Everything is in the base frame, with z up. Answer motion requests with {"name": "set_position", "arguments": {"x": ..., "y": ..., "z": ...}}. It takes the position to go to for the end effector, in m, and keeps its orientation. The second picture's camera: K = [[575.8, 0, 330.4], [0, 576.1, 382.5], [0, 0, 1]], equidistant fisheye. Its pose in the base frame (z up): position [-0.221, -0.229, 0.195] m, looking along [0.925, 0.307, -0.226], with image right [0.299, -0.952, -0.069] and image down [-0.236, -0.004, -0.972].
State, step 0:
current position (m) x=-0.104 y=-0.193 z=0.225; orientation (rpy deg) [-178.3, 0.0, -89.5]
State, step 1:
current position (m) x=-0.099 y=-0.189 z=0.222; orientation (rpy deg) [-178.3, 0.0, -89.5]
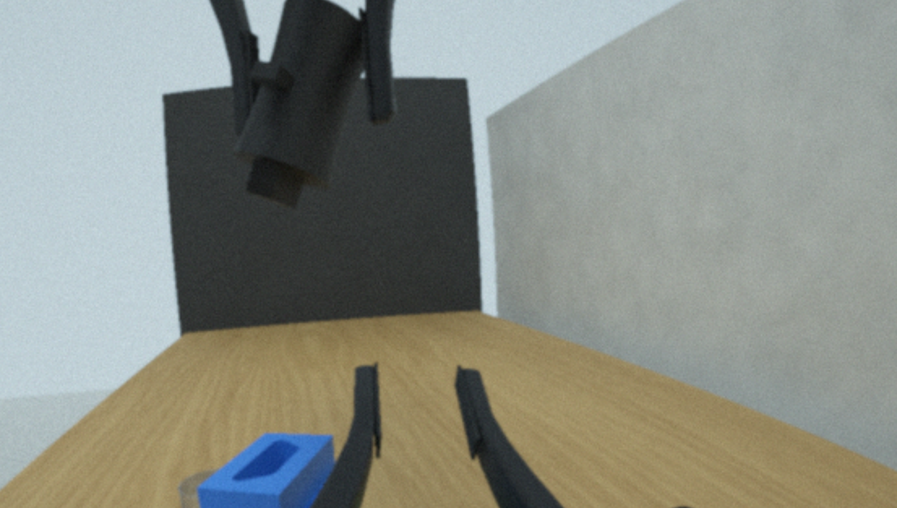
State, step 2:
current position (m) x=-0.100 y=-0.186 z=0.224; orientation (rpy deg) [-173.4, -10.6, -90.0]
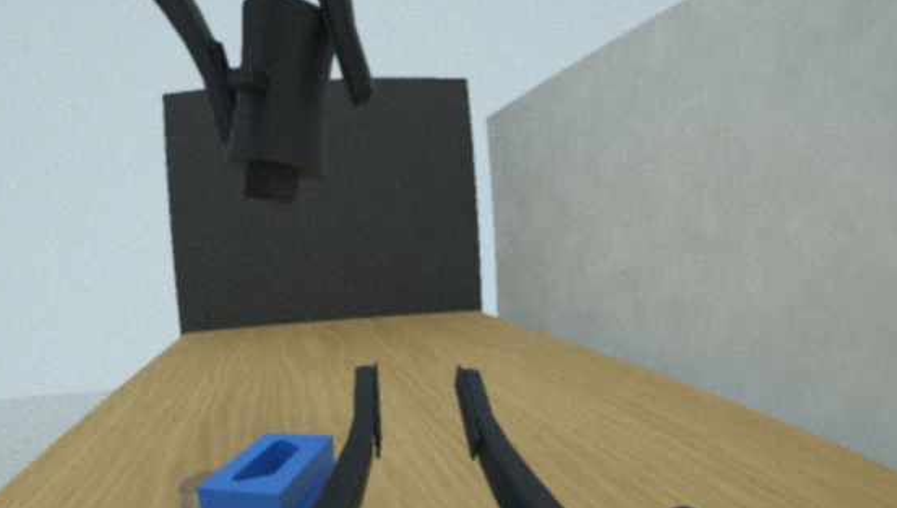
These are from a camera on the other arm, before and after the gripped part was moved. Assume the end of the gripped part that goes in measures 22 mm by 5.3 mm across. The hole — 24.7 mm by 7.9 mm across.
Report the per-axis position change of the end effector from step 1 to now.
x=-0.001 y=0.003 z=0.002
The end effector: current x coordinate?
-0.100 m
